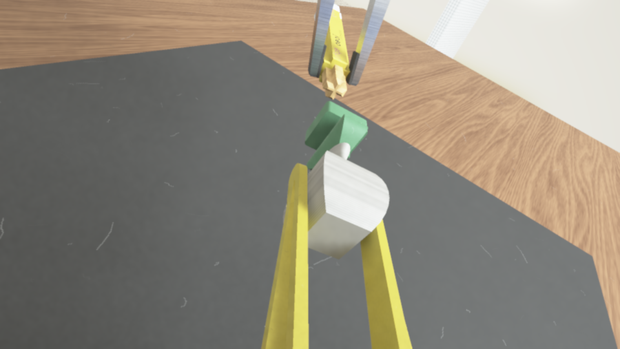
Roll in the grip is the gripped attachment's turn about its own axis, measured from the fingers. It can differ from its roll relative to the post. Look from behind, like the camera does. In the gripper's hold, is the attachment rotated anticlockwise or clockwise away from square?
It's rotated clockwise by 3.4 degrees.
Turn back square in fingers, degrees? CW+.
-3.4°
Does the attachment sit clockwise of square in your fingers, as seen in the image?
Yes
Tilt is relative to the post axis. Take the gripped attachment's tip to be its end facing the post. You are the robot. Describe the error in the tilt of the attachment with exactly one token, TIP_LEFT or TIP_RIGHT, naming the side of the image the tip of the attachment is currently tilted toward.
TIP_RIGHT
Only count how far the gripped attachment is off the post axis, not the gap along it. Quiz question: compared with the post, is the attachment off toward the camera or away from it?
Away from it
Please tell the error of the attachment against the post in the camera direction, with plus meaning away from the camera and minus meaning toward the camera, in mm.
+1.8 mm
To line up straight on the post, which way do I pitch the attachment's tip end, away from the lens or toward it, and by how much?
Toward the lens, 2.2°
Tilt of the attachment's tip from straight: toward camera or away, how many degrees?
Away, 2.2°
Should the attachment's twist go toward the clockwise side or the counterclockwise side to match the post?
counterclockwise
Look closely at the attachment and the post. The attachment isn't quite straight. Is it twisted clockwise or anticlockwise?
clockwise
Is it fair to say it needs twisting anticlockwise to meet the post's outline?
Yes
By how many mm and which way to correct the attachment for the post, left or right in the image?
1.2 mm right
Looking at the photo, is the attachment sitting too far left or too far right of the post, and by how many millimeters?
Too far left, 1.2 mm
